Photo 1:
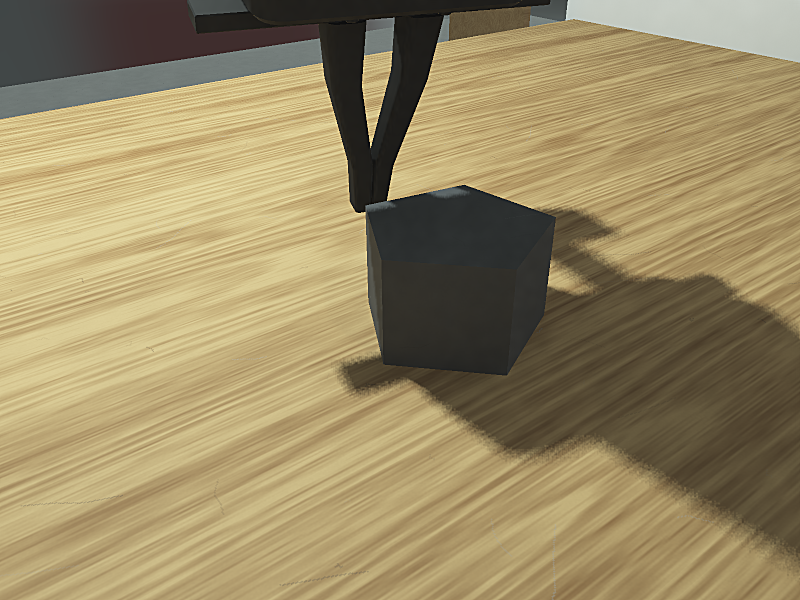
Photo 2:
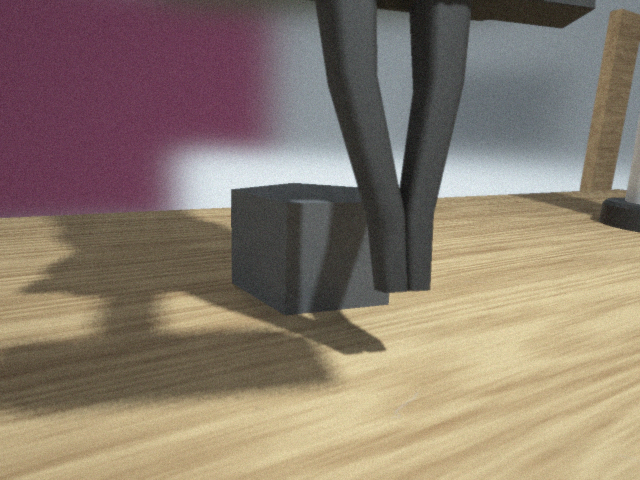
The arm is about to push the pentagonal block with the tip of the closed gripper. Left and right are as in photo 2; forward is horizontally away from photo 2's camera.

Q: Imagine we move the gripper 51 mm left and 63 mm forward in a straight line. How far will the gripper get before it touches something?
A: About 33 mm
